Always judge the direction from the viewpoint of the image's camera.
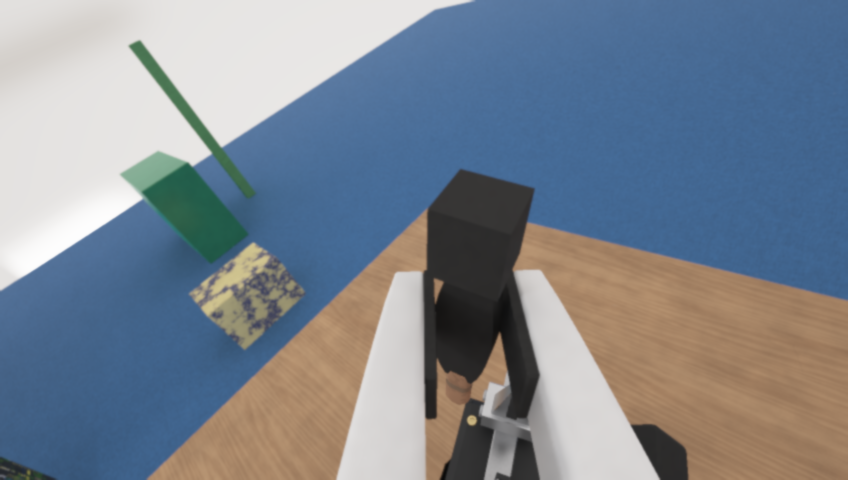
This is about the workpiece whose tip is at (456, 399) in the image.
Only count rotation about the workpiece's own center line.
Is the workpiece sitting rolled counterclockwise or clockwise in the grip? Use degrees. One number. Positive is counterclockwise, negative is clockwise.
-26.9
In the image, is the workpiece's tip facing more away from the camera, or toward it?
Away
